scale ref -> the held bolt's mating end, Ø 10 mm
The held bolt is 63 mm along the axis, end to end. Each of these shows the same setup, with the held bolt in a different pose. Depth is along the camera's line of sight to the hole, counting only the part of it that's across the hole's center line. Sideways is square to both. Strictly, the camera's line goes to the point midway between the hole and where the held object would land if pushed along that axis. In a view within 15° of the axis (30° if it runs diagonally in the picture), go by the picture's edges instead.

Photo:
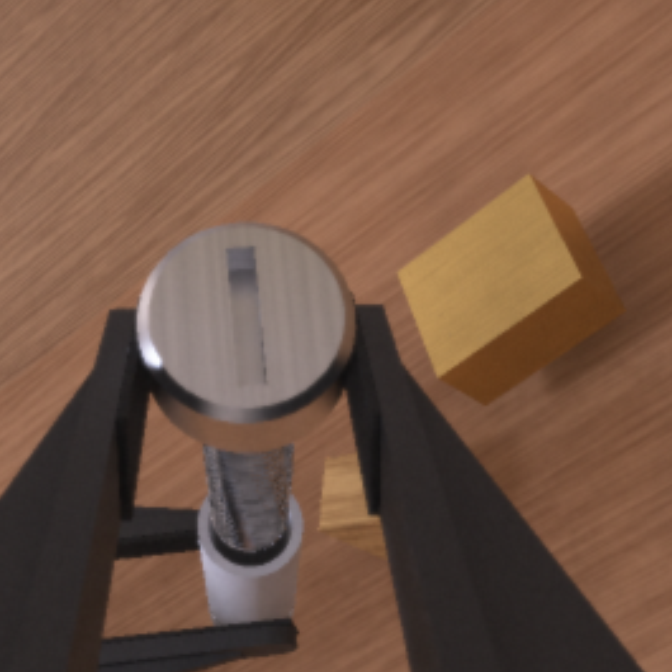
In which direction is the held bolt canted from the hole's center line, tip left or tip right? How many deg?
0°
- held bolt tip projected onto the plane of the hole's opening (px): (250, 524)

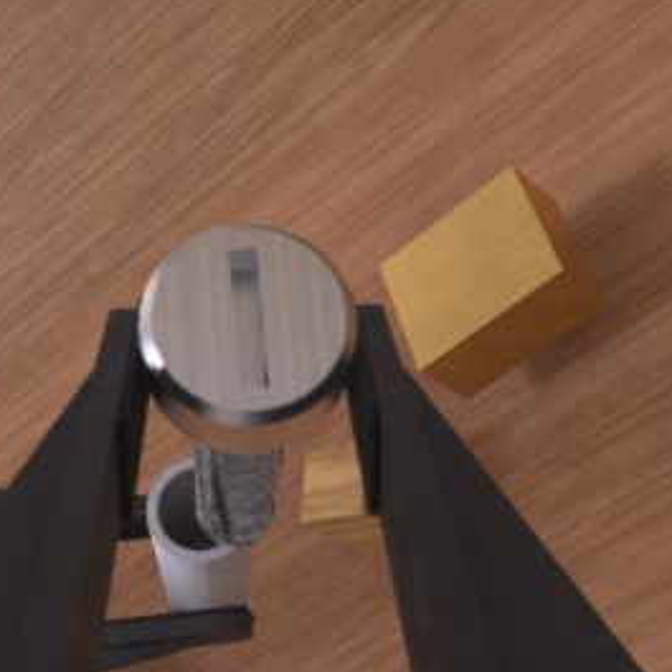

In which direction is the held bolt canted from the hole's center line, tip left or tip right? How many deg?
left, 2°
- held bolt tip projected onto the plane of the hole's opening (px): (235, 512)

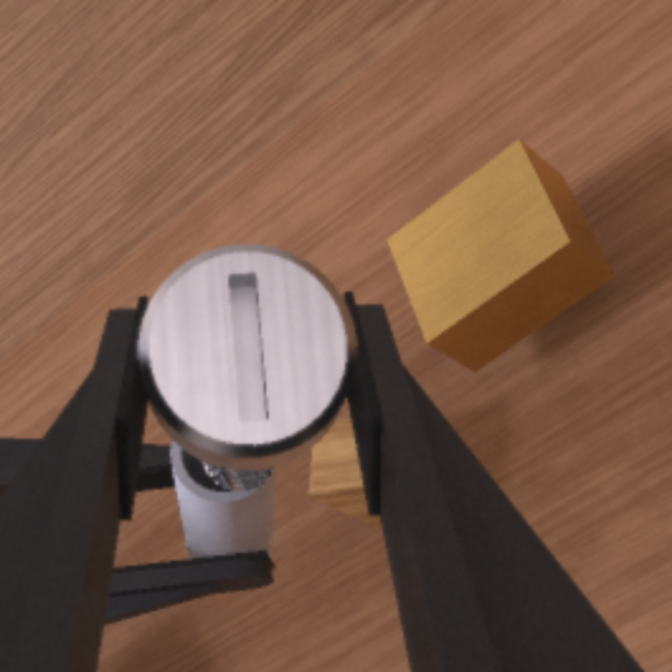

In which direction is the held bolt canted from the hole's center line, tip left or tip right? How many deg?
left, 1°
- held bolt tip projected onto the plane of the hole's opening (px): (239, 456)

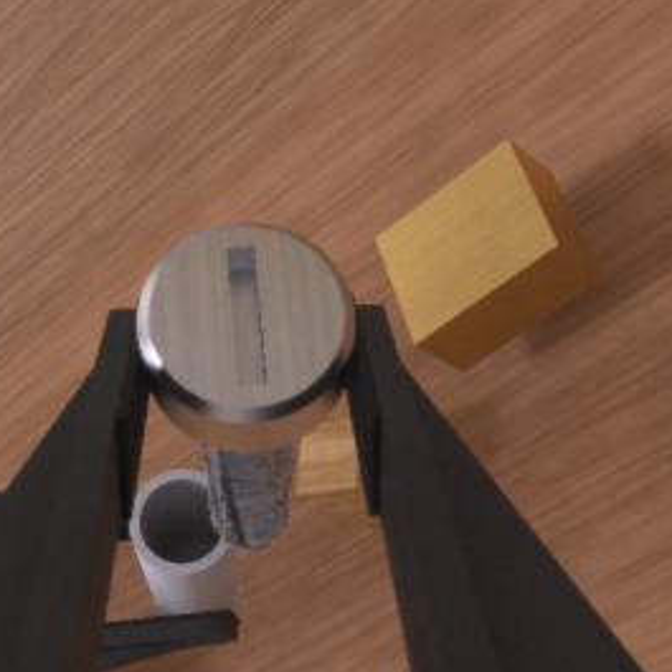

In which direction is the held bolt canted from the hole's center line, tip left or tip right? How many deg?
0°
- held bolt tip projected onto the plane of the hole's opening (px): (250, 519)

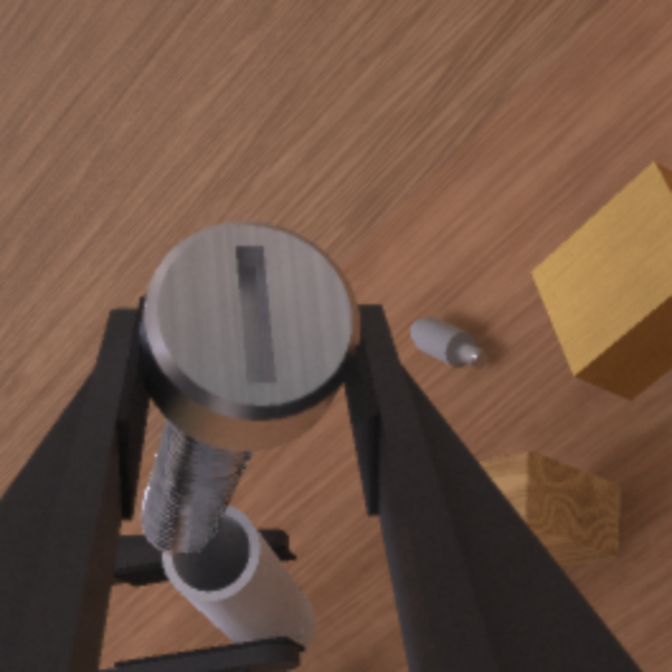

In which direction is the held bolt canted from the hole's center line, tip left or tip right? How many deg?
left, 20°
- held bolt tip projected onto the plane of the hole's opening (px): (209, 553)

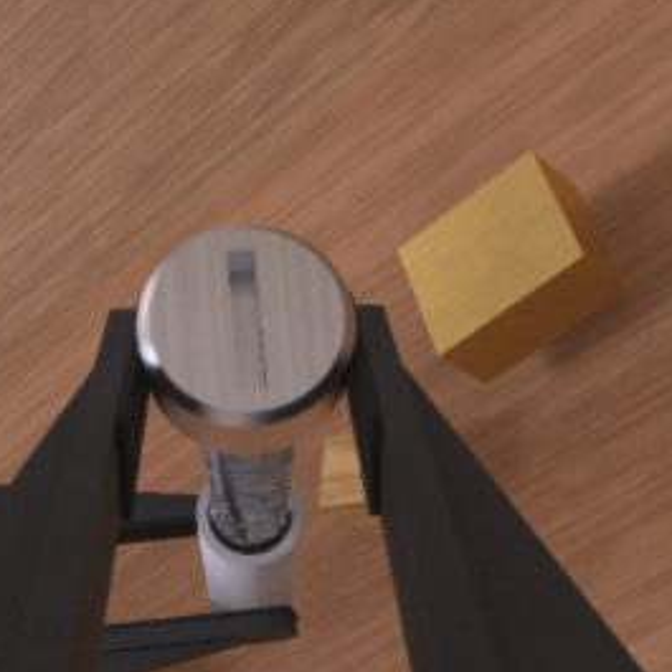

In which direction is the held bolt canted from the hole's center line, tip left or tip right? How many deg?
0°
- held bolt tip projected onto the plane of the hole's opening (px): (249, 510)

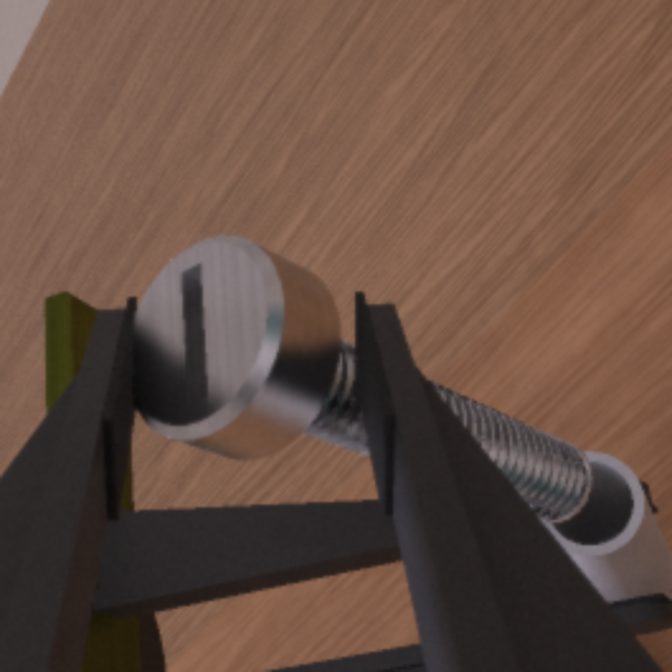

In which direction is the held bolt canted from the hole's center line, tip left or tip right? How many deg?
right, 19°
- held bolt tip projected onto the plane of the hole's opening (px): (577, 516)

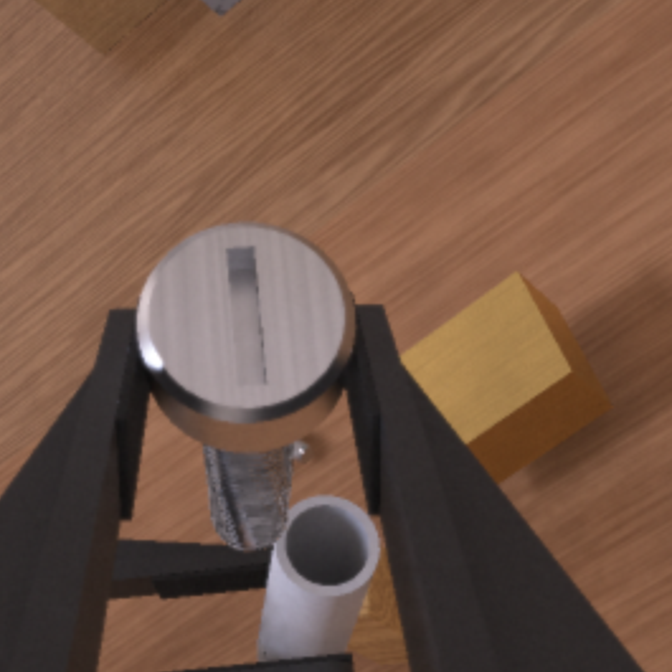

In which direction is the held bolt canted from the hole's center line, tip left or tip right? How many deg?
right, 2°
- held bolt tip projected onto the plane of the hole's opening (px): (247, 532)
